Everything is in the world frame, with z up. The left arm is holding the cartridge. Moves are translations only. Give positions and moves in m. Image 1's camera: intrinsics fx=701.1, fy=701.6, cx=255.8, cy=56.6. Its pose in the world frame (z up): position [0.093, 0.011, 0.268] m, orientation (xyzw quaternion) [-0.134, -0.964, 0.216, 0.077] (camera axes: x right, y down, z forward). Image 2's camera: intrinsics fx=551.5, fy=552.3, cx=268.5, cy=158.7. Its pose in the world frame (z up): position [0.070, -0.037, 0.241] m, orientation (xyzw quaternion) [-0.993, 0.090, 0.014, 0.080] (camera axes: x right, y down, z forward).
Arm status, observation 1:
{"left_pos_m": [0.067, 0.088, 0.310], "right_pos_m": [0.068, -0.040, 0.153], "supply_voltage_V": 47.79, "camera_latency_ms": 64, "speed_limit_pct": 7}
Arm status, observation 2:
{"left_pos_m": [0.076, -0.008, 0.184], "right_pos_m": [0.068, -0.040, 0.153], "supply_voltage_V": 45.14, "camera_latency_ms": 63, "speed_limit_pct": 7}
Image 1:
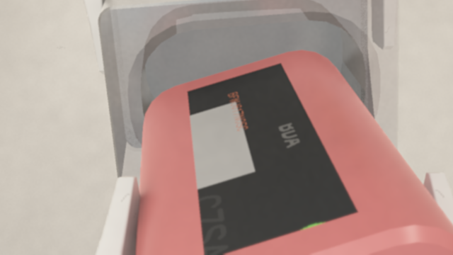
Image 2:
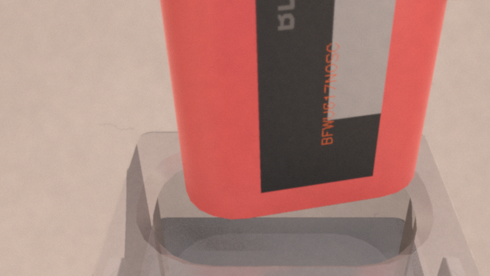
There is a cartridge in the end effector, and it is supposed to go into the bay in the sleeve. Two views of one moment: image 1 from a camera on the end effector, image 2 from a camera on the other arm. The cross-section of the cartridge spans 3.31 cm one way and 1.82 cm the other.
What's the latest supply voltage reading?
45.14 V
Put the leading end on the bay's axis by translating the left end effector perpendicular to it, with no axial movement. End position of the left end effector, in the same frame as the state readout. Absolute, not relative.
[0.074, -0.010, 0.186]
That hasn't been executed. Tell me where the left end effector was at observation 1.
[0.067, 0.088, 0.310]
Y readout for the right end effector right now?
-0.040 m
